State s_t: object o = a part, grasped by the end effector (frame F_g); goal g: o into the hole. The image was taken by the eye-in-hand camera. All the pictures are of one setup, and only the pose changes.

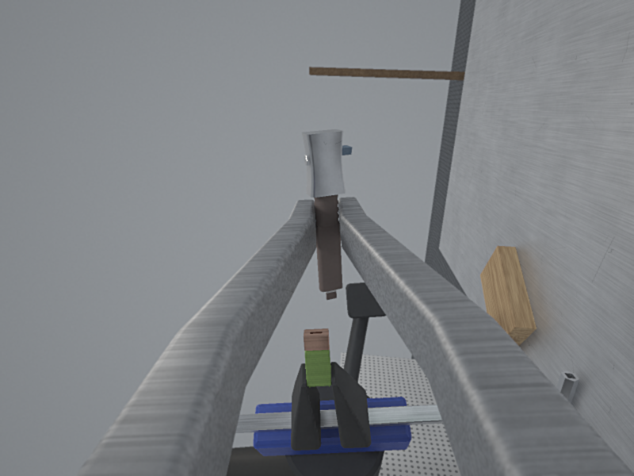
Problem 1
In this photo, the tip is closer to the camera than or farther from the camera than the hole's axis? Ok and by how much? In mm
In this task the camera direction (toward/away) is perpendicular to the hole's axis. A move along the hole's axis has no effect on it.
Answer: Farther, 7.2 mm
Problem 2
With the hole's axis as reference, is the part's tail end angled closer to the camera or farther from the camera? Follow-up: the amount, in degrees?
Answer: Closer, 8°
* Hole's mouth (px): x=316, y=332

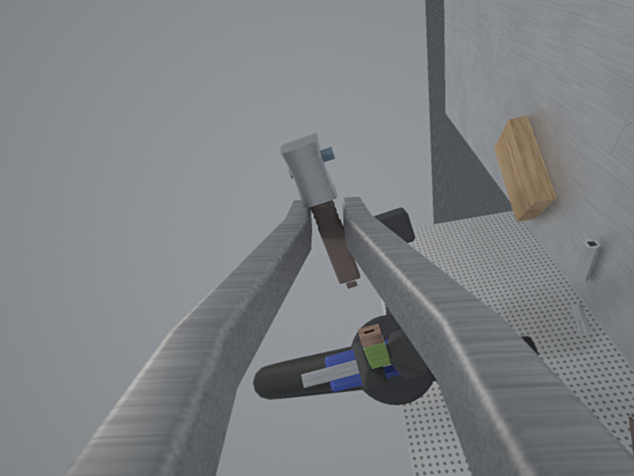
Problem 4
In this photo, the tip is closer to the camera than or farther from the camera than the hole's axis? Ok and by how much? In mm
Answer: Farther, 0.2 mm
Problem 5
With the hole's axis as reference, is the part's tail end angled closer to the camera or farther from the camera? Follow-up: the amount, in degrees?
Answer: 0°
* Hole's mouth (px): x=369, y=331

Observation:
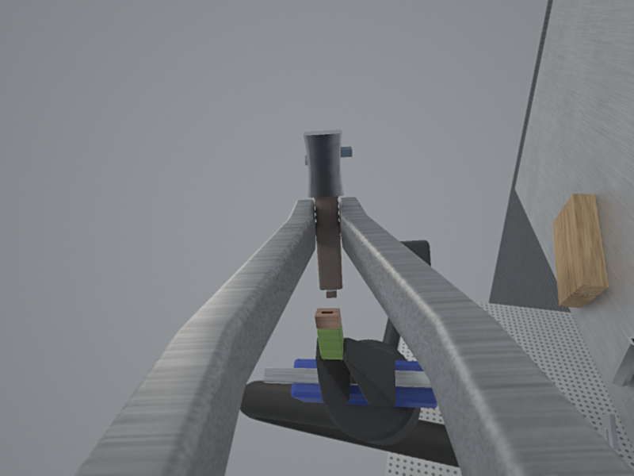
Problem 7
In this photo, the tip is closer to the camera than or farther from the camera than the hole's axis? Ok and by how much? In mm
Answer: Closer, 0.9 mm
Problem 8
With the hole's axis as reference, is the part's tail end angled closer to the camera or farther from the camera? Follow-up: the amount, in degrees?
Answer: Closer, 1°
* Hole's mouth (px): x=327, y=312

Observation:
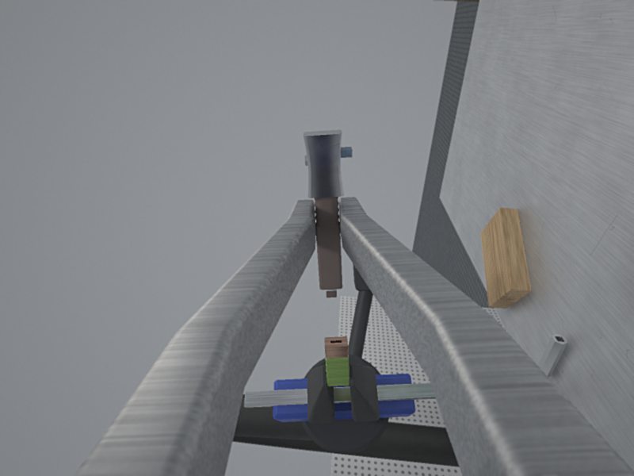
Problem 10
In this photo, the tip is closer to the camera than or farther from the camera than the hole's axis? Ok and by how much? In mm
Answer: Farther, 1.4 mm
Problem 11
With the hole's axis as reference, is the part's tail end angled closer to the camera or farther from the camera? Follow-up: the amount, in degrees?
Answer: 0°
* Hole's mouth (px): x=336, y=341

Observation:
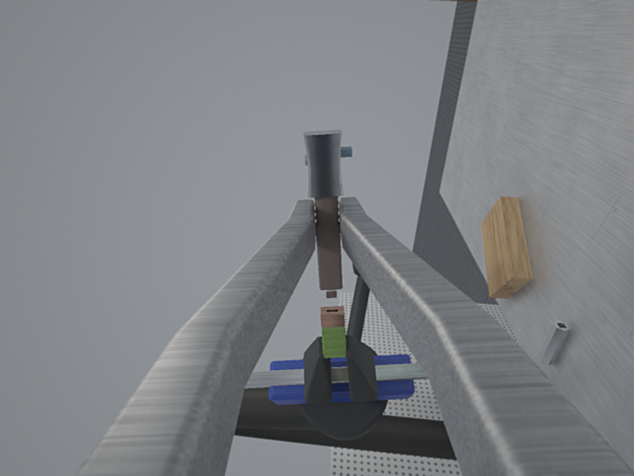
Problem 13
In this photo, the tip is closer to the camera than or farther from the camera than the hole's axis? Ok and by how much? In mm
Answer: 0.0 mm
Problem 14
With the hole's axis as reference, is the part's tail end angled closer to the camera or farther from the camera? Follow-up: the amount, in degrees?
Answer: 0°
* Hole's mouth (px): x=332, y=310

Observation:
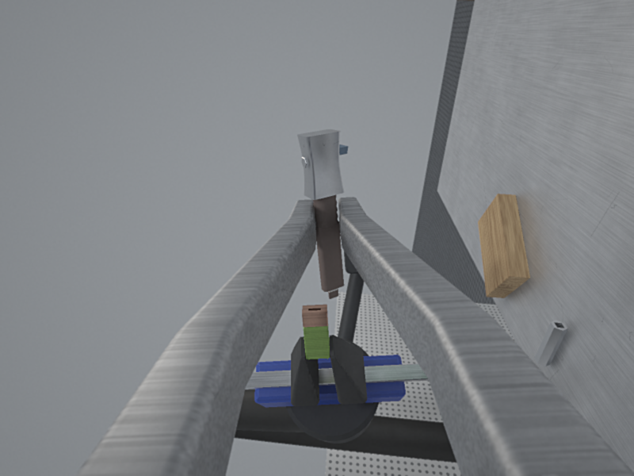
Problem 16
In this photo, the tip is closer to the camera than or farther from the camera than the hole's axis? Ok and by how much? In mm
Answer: Farther, 7.2 mm
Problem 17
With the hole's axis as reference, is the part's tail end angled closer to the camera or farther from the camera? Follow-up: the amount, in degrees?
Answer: 0°
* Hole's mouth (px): x=314, y=309

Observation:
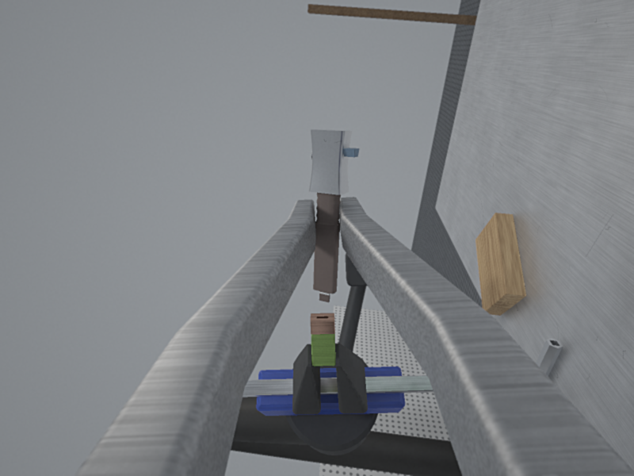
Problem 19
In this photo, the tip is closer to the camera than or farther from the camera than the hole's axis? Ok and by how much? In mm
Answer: Closer, 0.9 mm
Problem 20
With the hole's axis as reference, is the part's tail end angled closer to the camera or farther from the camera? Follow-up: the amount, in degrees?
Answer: Farther, 4°
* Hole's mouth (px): x=322, y=317

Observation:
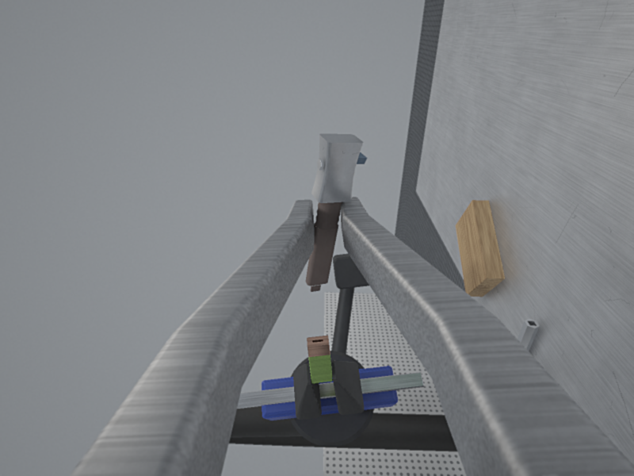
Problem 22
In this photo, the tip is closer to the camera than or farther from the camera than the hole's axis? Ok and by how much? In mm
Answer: Closer, 1.0 mm
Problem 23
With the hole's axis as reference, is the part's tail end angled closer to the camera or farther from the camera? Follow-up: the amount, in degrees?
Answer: Closer, 9°
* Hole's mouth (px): x=317, y=340
